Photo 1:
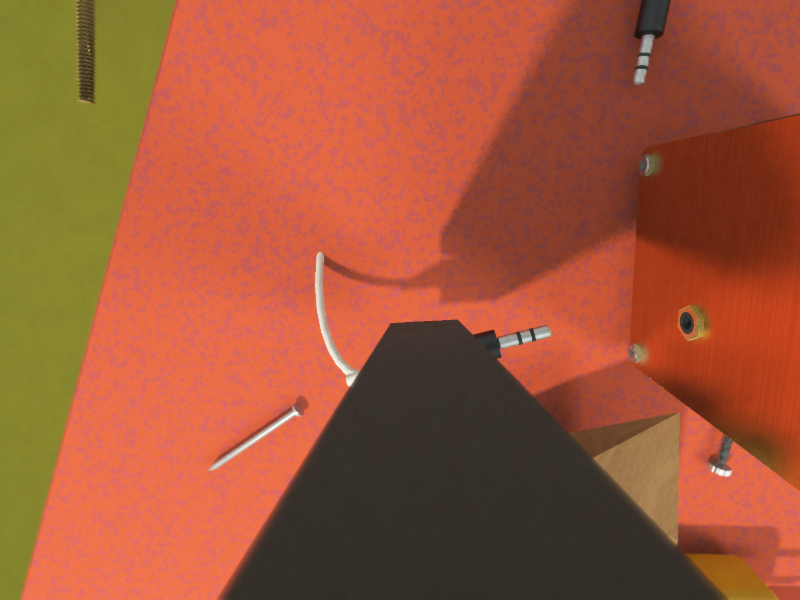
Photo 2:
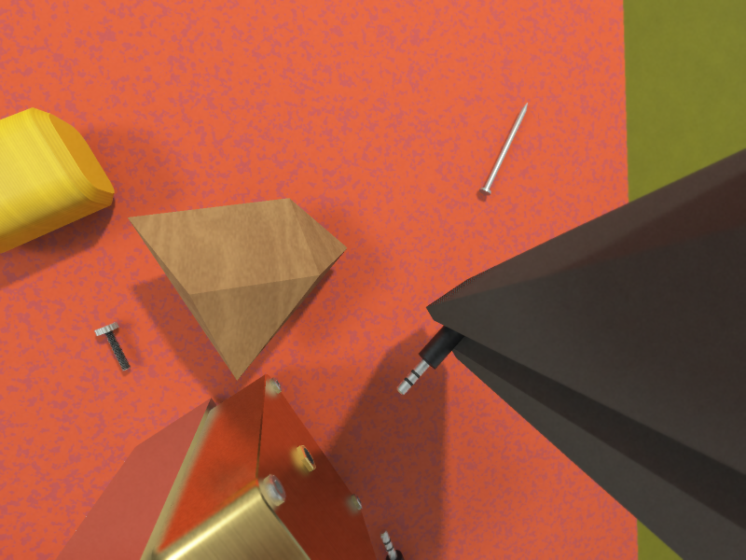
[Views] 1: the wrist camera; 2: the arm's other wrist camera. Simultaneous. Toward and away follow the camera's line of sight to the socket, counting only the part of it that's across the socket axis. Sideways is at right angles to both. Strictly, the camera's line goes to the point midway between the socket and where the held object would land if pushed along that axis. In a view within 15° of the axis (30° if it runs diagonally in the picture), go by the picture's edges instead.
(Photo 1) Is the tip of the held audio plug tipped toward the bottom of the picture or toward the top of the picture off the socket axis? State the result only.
Up

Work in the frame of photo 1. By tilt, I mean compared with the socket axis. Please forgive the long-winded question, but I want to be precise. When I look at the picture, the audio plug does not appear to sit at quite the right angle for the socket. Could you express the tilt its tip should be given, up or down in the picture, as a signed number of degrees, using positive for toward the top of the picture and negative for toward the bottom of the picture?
-11°

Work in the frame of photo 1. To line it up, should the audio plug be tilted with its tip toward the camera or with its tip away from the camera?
Tilt it 7° with its tip away from the camera.

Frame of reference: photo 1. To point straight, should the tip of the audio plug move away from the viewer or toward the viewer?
away
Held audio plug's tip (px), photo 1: (549,330)
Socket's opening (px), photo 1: (686,323)
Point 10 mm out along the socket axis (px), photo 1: (648,325)
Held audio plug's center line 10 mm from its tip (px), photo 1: (512,339)
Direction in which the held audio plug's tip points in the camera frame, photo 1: [0.96, -0.26, -0.12]
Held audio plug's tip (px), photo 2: (399,392)
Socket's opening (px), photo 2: (308,456)
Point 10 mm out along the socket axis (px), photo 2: (335,437)
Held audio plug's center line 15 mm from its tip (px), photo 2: (428,359)
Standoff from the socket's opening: 36 mm
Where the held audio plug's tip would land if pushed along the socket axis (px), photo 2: (308,456)
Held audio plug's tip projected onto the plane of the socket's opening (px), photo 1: (686,323)

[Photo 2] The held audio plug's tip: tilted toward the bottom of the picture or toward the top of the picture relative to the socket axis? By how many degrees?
13 deg down

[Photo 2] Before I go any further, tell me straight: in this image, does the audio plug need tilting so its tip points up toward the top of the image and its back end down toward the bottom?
Yes
